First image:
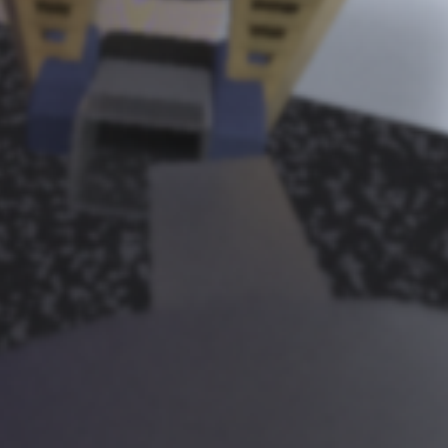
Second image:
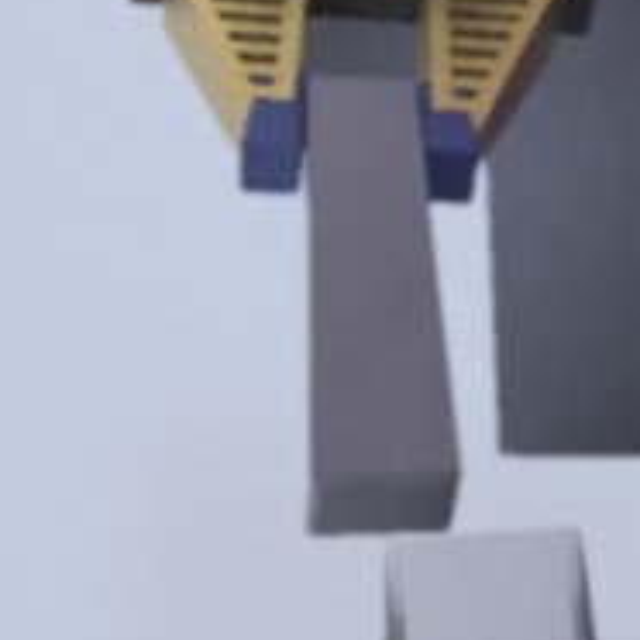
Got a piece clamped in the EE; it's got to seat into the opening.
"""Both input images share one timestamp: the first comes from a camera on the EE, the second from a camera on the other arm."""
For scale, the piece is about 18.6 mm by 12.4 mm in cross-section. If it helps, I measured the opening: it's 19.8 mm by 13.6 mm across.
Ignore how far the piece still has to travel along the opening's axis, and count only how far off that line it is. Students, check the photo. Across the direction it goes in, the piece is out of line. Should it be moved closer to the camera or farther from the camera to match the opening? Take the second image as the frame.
Closer

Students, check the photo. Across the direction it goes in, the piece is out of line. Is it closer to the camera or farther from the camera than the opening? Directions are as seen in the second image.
Farther

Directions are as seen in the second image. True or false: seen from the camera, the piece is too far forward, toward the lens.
False

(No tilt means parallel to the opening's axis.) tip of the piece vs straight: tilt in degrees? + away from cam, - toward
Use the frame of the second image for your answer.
+4.3°

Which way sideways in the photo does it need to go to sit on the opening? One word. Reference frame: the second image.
right

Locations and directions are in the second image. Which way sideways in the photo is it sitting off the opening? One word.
left

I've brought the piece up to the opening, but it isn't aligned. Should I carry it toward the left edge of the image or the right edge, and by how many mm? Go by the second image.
The right edge, 12.0 mm

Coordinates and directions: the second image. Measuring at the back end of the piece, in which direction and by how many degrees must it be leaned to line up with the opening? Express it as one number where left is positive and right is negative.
-3.5°

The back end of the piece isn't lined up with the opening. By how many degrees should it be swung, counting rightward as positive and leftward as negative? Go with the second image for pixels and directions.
+3.5°
